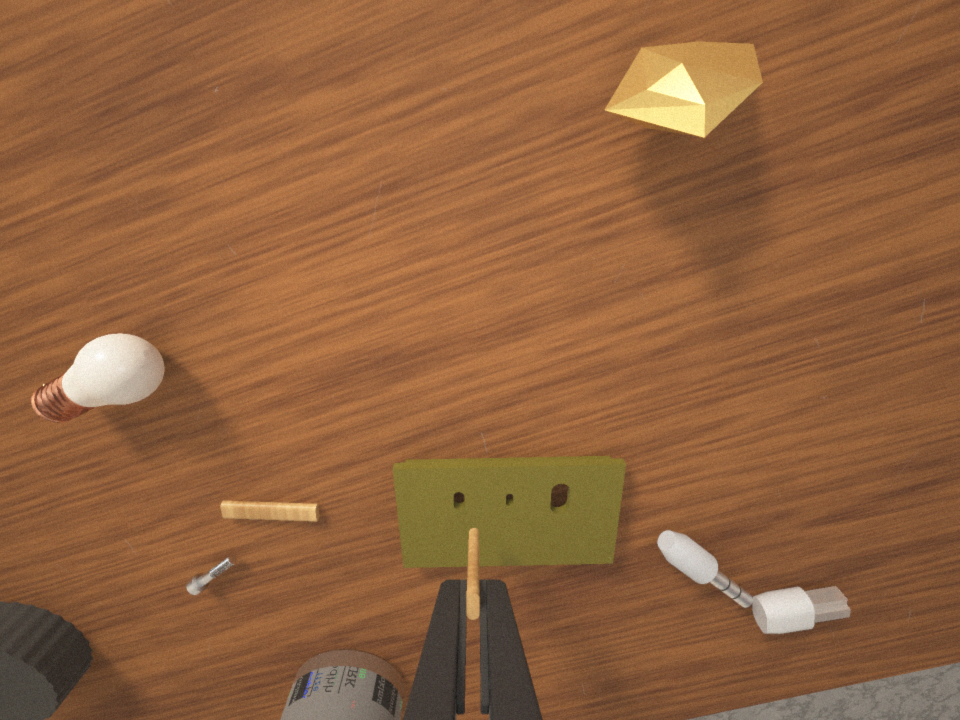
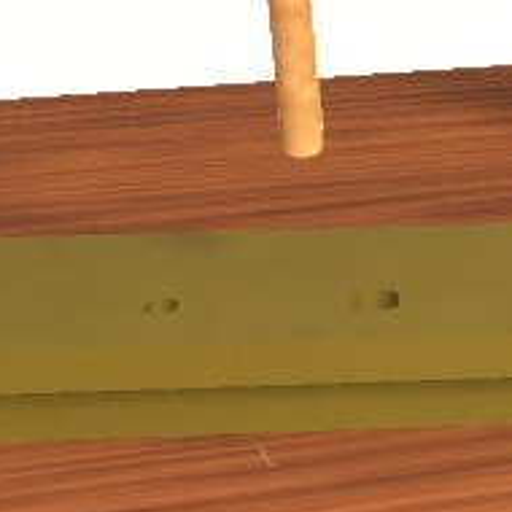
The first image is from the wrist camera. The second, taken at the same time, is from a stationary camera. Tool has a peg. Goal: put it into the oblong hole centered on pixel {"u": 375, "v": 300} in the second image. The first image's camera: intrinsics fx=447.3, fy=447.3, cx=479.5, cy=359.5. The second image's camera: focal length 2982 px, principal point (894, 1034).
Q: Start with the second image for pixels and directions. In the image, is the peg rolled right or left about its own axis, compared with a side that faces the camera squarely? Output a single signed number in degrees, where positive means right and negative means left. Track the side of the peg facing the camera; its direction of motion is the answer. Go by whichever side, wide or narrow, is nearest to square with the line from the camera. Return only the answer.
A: -4

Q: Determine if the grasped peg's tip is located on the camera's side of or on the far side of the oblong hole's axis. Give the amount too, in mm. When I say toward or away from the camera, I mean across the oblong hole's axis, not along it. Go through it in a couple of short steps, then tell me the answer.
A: The second image: tip at (302, 137), oblong hole at (375, 300)
The first image: tip at (474, 538), oblong hole at (459, 501)
Let g be the gap along the axis, d the offset away from the second image's camera, and s the offset to the right in the second image
s ≈ -5.5 mm
In the second image it looks 14.5 mm out along the axis: 0.98 g + 0.21 d = 14.5
In the first image it looks 12.5 mm out along the axis: 0.65 g + 0.76 d + 0.08 s = 12.5
Solving: g = 13.6 mm, d = 5.4 mm
So: Far side, 5.4 mm

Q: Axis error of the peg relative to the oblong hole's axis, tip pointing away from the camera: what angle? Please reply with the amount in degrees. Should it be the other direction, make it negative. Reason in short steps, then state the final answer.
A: If it were straight, the peg would be seen about 81° from end-on
It's seen about 64° from end-on
Its tail end leans 81 - 64 = 17° towards the camera, so its tip points away from the camera
So: 17
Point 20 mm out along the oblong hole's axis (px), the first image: (457, 541)
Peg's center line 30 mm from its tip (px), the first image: (473, 590)
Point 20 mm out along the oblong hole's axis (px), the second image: (359, 72)
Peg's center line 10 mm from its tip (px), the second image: (292, 31)
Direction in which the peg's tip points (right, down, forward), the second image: [-0.05, 0.73, 0.68]
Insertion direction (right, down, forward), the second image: [0.00, 0.90, 0.44]
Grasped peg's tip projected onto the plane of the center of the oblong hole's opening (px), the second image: (314, 289)
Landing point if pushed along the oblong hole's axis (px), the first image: (474, 511)

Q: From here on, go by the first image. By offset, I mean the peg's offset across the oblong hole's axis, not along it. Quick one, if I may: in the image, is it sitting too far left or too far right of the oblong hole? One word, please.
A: right

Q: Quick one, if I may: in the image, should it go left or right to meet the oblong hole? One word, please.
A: left

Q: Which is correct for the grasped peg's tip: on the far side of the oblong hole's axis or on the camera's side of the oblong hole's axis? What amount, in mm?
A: Far side, 4.9 mm
